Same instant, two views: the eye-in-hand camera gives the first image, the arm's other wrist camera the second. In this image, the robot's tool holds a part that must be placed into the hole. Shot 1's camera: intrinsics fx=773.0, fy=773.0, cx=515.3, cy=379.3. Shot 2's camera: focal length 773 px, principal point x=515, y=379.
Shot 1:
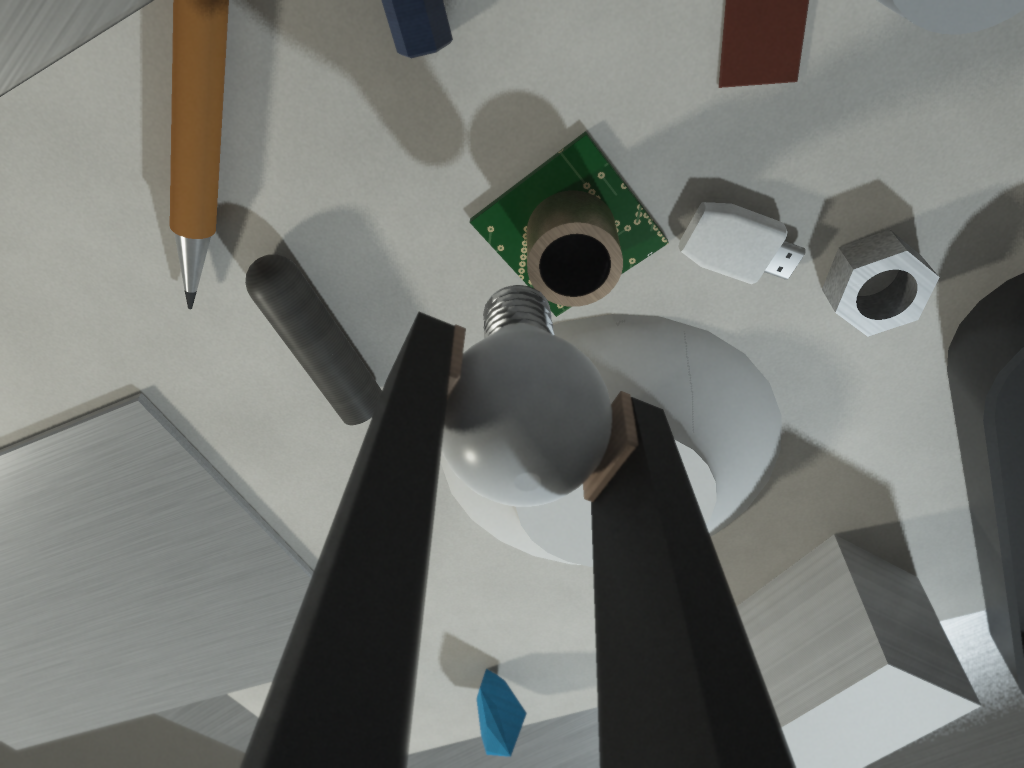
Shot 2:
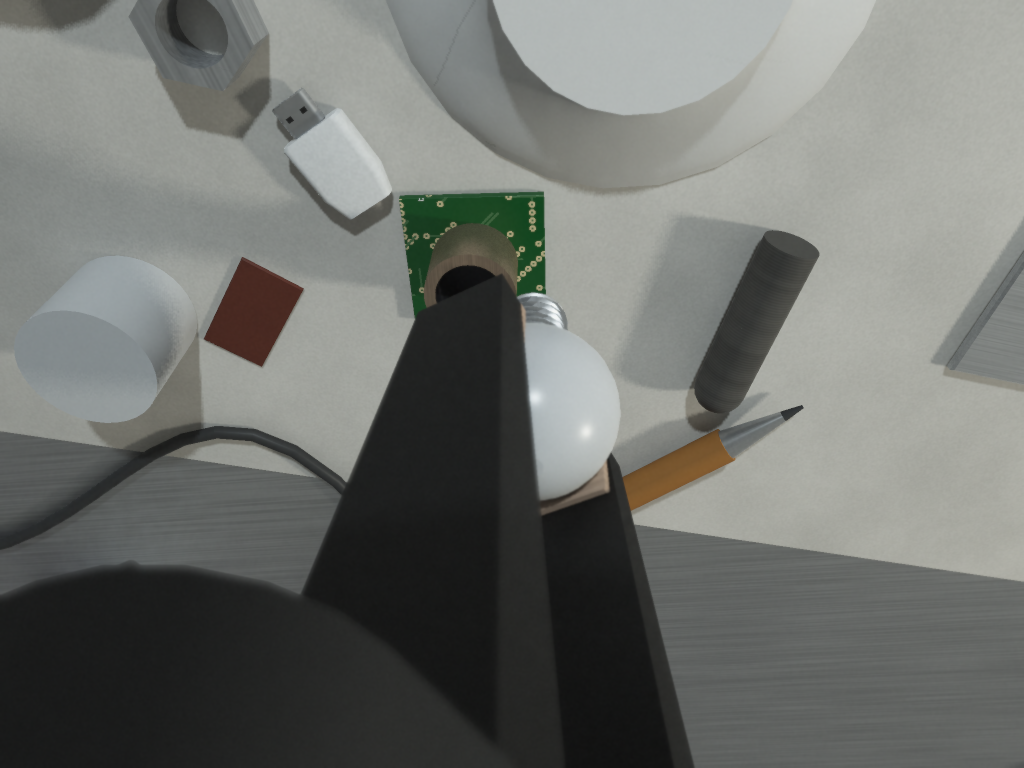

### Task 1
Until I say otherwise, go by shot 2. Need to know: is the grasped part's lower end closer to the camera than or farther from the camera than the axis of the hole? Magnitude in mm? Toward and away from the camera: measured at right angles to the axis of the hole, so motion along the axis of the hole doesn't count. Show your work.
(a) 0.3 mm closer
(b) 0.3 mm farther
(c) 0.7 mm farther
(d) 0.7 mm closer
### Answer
Shot 2: leading end at x=533, y=321, hole at x=470, y=296
Shot 1: leading end at x=517, y=311, hole at x=575, y=266
Let g be the gap along the axis, d the offset away from shot 2's camera, and s the offset to the right in shot 2
s ≈ 13.6 mm
In shot 2 it looks 3.1 mm out along the axis: 0.5 g + 0.86 d - 0.07 s = 3.1
In shot 1 it looks 7.6 mm out along the axis: 0.5 g - 0.79 d + 0.35 s = 7.6
Solving: g = 6.8 mm, d = 0.7 mm
Answer: c
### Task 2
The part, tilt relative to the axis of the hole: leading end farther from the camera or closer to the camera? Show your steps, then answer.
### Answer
If it were straight, the part would be seen about 32° from end-on
It's seen about 29° from end-on
Its back end leans 32 - 29 = 3° closer to the camera, so its leading end points farther from the camera
Answer: Farther
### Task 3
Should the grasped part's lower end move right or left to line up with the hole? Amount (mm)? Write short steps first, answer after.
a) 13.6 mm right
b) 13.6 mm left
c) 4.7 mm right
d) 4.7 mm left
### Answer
Leading end at x=533, y=321, hole at x=470, y=296
Gap along the axis ≈ 6.8 mm
Pushed straight in, it lands at x=533, y=304
Its miss has a component of 64.2 px right
Scale that way ≈ 4.73 px/mm
Offset = 64.2 / 4.73 = 13.6 mm
Answer: b
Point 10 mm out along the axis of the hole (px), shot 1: x=577, y=291
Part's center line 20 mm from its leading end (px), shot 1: x=520, y=374
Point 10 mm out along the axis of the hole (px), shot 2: x=466, y=321
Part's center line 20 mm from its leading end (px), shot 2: x=532, y=374
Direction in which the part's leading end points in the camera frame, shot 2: [0.03, -0.55, 0.83]
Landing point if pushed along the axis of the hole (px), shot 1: x=517, y=294
